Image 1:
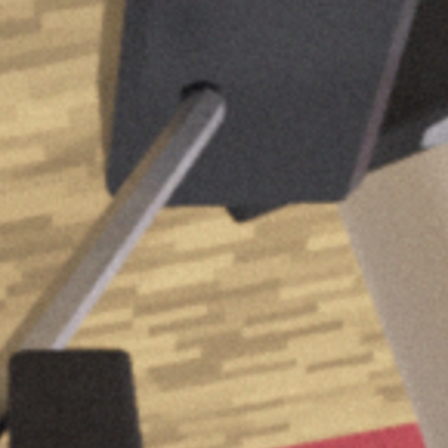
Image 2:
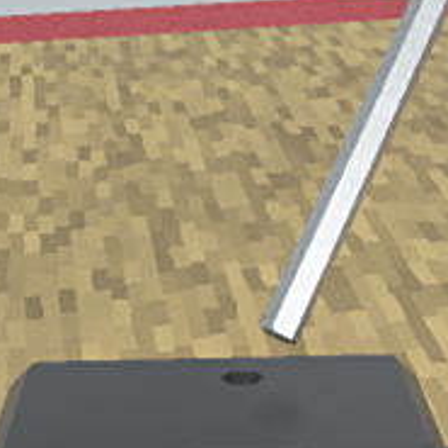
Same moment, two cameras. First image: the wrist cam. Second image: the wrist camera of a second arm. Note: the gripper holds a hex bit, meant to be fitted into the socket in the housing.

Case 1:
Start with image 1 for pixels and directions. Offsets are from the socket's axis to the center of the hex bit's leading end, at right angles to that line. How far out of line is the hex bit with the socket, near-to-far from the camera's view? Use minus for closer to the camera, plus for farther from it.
-3.1 mm

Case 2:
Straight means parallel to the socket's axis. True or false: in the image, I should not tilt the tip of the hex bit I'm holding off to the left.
False

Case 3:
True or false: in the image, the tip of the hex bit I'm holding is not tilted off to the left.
True

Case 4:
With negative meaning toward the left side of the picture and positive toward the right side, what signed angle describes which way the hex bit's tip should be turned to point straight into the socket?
-19°

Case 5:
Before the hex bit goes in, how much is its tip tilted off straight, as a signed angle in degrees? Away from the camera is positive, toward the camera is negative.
+32°
